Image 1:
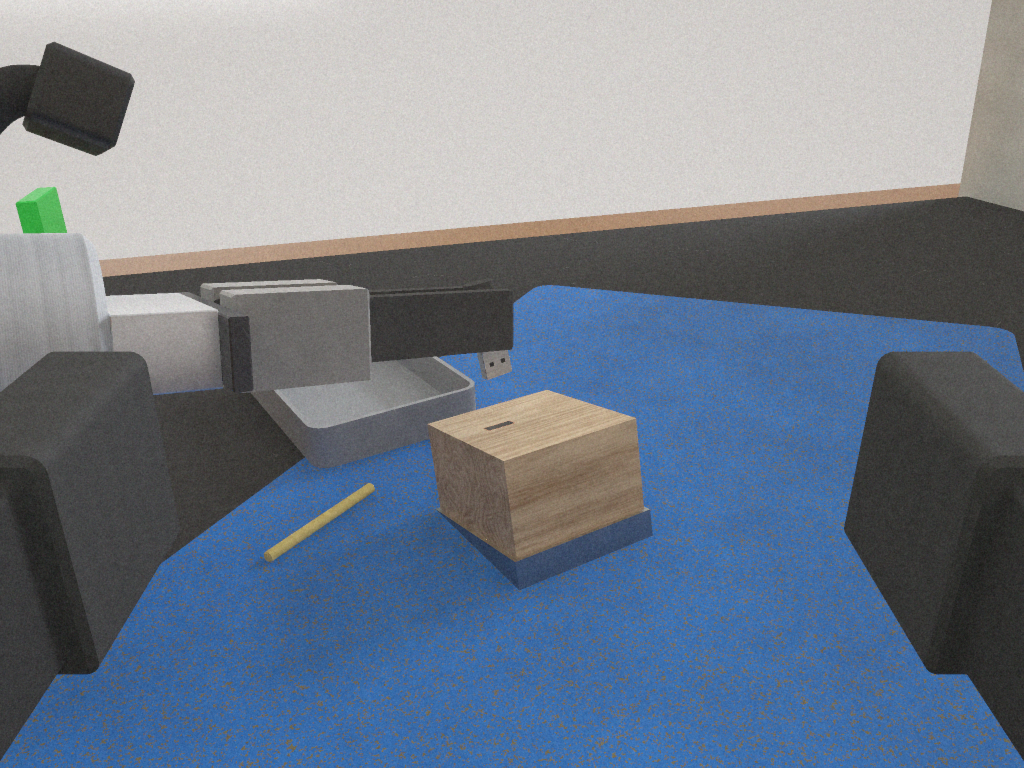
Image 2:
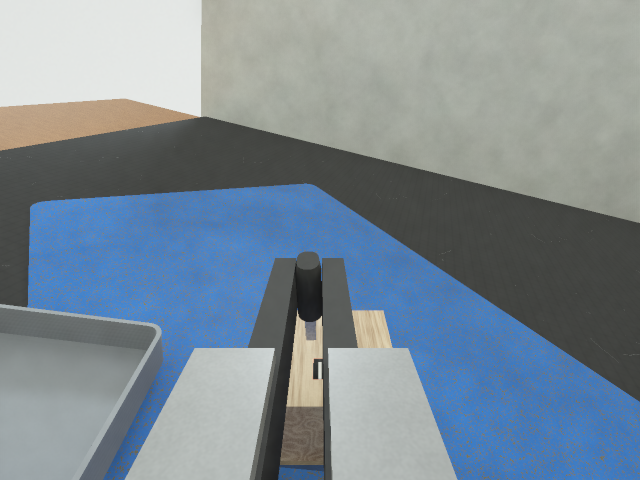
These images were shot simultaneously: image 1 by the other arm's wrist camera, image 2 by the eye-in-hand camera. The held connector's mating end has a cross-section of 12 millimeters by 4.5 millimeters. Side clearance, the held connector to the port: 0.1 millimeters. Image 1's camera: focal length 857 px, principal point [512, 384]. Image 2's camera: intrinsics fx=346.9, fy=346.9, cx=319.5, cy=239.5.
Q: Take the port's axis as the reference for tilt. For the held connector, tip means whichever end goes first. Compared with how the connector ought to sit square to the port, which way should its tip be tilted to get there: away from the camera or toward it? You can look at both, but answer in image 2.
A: Toward it
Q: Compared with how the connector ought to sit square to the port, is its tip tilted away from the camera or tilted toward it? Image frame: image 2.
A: Away from the camera
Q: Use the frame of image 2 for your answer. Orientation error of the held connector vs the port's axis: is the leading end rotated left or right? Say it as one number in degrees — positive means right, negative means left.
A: 1
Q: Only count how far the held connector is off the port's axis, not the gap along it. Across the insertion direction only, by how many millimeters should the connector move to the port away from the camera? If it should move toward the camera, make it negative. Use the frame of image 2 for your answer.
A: -3.8 mm
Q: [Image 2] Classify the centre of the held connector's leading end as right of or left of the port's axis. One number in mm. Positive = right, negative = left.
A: -2.9
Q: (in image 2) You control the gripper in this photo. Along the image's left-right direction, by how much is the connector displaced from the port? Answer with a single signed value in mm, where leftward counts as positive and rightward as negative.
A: +2.9 mm
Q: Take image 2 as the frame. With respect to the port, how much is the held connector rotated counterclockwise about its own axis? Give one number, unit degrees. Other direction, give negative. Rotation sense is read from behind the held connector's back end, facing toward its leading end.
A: 0
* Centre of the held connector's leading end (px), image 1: [497, 374]
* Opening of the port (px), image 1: [499, 425]
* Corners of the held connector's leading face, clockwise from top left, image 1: [482, 378], [507, 369], [512, 371], [487, 380]
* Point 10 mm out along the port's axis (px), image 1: [496, 402]
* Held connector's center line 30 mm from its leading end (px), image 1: [482, 303]
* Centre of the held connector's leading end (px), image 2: [311, 330]
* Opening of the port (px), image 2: [318, 368]
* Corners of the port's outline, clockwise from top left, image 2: [313, 358], [323, 358], [323, 379], [312, 379]
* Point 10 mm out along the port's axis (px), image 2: [318, 353]
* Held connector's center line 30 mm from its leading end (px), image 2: [308, 277]
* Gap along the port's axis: 20.2 mm
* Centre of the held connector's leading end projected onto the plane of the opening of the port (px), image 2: [311, 362]
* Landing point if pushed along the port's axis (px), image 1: [503, 421]
